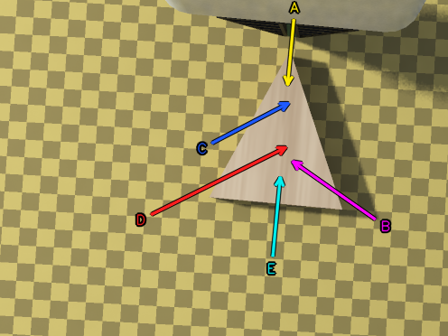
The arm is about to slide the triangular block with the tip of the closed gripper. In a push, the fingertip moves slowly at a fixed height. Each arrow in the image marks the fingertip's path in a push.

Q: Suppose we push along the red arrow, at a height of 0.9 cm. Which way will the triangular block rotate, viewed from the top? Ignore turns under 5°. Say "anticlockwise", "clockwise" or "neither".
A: anticlockwise
